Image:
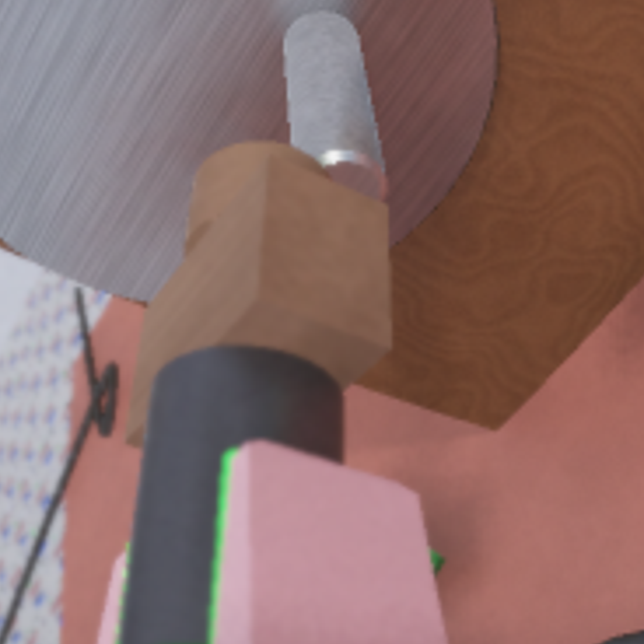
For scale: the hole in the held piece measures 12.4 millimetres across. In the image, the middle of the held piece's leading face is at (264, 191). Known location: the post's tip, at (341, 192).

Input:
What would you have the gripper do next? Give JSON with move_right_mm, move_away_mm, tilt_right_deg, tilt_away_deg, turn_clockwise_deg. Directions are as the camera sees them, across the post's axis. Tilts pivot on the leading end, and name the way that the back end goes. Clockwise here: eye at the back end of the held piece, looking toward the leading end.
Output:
{"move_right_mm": 9.1, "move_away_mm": 7.8, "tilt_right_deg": 6, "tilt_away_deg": -8, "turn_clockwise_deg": 0}
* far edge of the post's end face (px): (343, 222)
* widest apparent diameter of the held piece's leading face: 142 px
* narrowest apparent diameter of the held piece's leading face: 99 px
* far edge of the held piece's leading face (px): (271, 238)
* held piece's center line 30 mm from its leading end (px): (246, 414)

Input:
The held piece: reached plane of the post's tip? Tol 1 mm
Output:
no
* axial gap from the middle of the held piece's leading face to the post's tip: 9 mm
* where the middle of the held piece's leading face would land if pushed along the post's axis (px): (262, 148)
